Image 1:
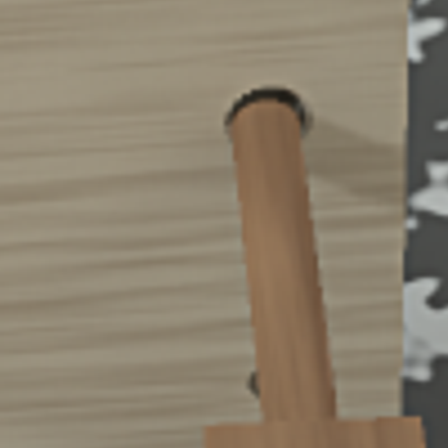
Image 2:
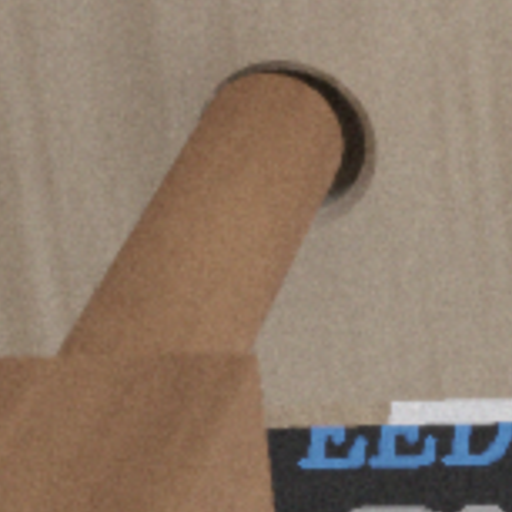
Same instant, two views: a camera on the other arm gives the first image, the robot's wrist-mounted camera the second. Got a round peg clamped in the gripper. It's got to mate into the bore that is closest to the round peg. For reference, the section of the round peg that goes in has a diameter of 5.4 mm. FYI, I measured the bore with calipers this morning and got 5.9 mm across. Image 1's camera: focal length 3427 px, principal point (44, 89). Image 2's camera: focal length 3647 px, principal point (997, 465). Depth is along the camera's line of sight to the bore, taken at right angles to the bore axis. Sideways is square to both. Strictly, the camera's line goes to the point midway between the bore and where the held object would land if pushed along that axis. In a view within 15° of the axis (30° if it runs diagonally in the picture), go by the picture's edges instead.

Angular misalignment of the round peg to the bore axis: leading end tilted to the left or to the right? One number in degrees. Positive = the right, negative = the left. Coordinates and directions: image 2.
0

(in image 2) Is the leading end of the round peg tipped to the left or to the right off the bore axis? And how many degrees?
0 deg

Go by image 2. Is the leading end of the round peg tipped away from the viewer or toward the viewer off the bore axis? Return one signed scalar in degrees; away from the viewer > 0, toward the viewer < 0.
2

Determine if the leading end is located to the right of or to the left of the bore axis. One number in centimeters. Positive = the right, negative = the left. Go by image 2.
-0.06

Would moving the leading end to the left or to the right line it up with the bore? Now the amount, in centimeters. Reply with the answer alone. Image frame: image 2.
0.06 cm right
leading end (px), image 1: (265, 127)
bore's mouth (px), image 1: (268, 120)
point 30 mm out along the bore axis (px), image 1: (310, 391)
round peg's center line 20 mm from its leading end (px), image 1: (285, 298)
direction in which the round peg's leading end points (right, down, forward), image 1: [-0.03, -0.62, 0.78]
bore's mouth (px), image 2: (286, 146)
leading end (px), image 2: (271, 141)
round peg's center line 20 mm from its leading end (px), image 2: (167, 332)
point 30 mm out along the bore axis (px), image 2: (100, 476)
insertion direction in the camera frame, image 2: [0.02, -0.42, 0.91]
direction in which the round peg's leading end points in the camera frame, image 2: [-0.01, -0.40, 0.92]
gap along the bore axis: 0.02 cm
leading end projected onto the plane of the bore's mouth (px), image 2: (272, 138)
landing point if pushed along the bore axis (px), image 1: (264, 125)

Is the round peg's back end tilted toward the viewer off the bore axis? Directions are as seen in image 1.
yes
